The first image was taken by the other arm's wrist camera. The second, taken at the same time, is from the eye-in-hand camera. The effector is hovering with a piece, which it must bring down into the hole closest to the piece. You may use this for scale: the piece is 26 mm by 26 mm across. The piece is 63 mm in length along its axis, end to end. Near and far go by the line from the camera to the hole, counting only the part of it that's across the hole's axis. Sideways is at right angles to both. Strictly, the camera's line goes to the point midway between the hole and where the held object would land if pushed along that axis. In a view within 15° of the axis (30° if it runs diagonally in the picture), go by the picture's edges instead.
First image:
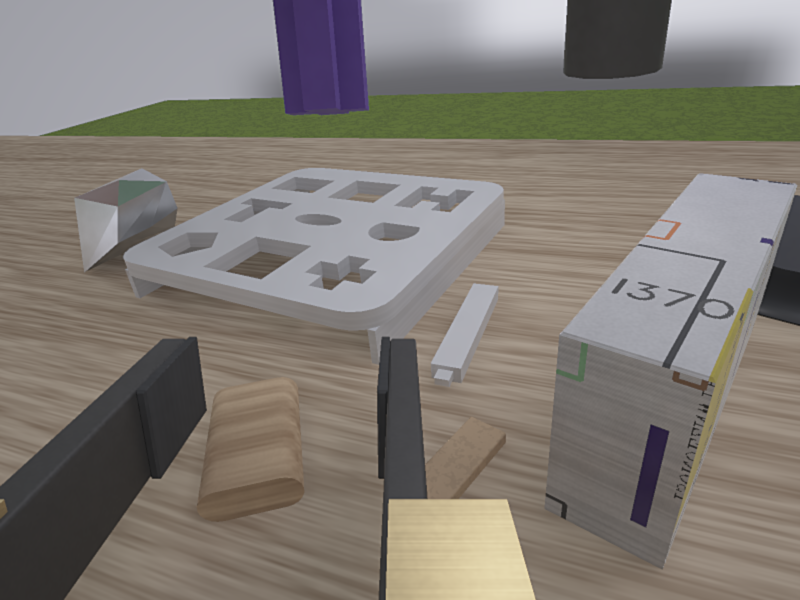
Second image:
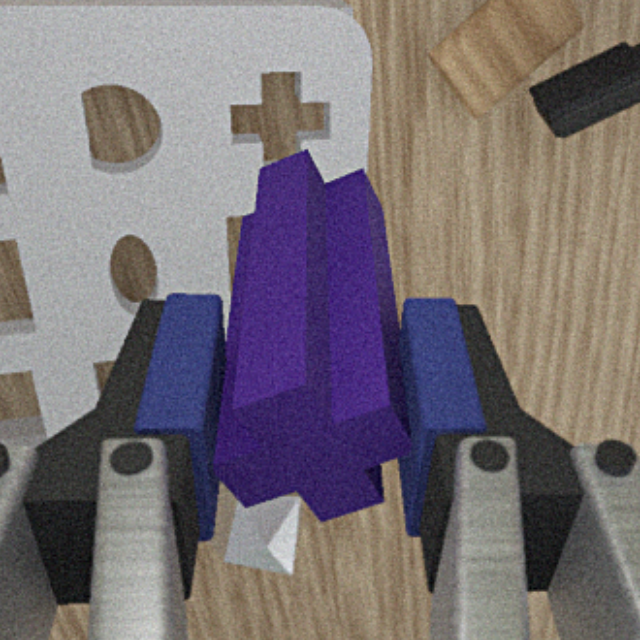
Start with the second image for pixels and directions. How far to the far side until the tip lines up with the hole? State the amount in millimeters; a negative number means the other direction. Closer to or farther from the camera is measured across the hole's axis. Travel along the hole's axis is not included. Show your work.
The second image: tip at (312, 212), hole at (281, 122)
The first image: tip at (328, 111), hole at (340, 271)
Let g be the gap along the axis, d the offset away from the second image's camera, and s the offset to the right in the second image
s ≈ -4.0 mm
In the second image it looks 17.8 mm out along the axis: 0.37 g + 0.93 d + 0.02 s = 17.8
In the first image it looks 52.5 mm out along the axis: 0.89 g + 0.08 d - 0.44 s = 52.5
Solving: g = 57.3 mm, d = -3.6 mm
So: 3.6
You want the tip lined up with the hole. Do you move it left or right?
right
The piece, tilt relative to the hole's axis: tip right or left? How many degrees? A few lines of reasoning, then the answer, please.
Tip at (312, 212)
50 mm back along its center line: (313, 389)
If it were straight, that would be at (392, 357)
The difference has a component of 84.7 px left
At about 6.82 px/mm, that's 84.7 / 6.82 = 12.4 mm
Its tail end leans asin(12.4 / 50) = 14° that way, so its tip points right
So: 14° right
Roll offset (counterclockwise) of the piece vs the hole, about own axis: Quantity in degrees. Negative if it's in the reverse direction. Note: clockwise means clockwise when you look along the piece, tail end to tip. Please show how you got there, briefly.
Across its tip, its midline runs from (254, 236) to (373, 188)
Matched to the hole, that would run from (246, 210) to (378, 214)
So it's rolled about 27° counterclockwise
So: 27
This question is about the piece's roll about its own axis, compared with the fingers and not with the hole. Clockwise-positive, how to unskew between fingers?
+27°
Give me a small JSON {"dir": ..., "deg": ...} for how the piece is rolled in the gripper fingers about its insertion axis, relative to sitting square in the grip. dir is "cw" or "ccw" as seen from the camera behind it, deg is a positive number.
{"dir": "ccw", "deg": 27}
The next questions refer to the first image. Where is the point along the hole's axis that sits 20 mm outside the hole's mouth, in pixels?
(332, 222)
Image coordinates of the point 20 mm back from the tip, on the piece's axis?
(322, 45)
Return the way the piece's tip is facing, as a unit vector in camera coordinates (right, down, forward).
[0.06, 0.96, 0.28]
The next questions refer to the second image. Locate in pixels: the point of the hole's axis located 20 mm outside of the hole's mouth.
(298, 150)
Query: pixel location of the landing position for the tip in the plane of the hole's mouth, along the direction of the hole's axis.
(261, 118)
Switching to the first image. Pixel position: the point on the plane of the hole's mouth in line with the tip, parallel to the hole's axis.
(350, 266)
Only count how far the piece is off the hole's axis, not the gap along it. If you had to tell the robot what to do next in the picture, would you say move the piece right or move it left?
I'd say move it left.
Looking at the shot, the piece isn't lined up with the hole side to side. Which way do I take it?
Left
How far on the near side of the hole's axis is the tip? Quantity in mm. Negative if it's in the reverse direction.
-3.4
